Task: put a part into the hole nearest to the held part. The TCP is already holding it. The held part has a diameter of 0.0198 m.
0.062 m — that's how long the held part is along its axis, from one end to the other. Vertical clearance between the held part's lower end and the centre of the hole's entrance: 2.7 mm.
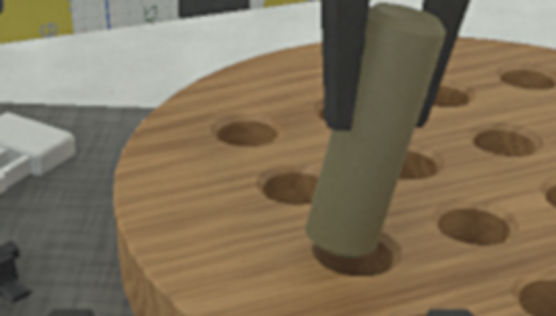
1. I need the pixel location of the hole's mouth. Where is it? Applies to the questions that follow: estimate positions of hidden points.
[356, 250]
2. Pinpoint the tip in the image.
[338, 242]
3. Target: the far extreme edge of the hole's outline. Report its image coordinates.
[358, 229]
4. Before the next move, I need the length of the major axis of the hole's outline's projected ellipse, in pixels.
75
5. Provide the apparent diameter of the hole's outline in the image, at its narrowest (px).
42
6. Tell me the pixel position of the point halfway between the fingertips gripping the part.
[376, 127]
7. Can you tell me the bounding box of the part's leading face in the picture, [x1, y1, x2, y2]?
[310, 228, 367, 258]
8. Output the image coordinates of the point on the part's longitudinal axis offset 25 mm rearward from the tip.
[364, 158]
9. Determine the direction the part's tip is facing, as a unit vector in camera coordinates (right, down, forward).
[-0.21, 0.83, 0.52]
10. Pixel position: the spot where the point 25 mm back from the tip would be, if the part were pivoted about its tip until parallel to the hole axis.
[345, 160]
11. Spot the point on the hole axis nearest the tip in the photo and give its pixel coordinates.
[357, 242]
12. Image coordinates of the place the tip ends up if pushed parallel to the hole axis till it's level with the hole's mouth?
[338, 251]
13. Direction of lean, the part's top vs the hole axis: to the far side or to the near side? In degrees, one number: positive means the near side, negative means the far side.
-7
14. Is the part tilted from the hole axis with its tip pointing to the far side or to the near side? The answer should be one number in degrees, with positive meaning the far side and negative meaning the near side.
-7
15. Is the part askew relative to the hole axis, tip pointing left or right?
Left
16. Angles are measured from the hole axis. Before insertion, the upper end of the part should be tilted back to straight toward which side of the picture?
Left
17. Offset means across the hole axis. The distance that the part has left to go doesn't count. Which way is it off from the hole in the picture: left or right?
Left
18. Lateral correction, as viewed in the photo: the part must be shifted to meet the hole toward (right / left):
Right
